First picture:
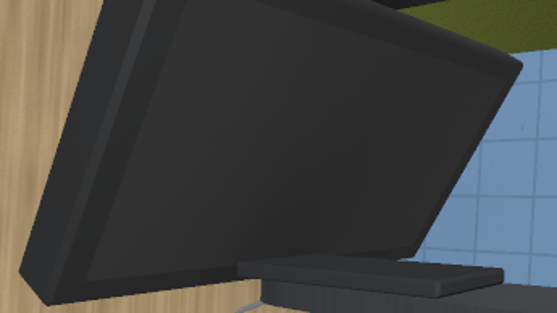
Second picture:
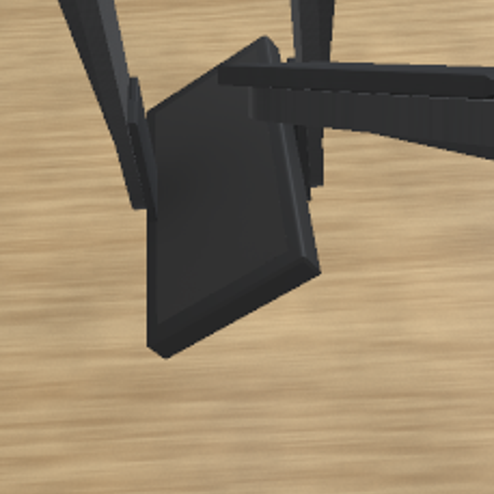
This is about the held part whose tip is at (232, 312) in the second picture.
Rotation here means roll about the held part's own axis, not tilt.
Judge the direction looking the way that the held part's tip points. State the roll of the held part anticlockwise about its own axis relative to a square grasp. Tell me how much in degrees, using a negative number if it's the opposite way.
-31
